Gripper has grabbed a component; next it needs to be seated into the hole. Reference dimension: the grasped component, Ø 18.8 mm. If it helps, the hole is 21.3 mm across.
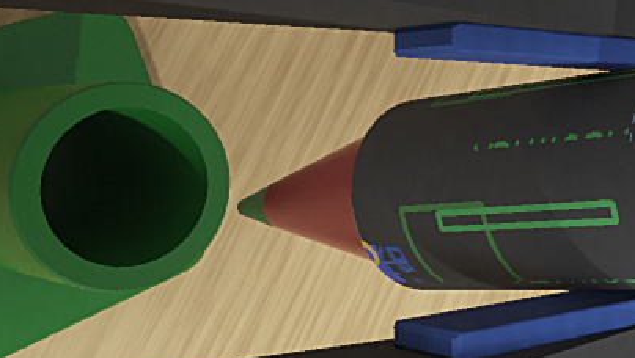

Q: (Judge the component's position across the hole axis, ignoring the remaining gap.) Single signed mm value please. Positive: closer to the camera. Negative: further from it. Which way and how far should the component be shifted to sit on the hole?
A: 1

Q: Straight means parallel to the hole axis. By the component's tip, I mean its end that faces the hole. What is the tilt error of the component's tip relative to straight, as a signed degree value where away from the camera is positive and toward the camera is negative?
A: -7°

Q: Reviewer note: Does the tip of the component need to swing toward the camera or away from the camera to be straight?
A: The tip needs to swing 7° away from the camera.

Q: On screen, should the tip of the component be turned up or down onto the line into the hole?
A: up

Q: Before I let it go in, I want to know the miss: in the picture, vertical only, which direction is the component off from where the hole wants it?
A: Down

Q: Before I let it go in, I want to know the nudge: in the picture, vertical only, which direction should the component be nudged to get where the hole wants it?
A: Up
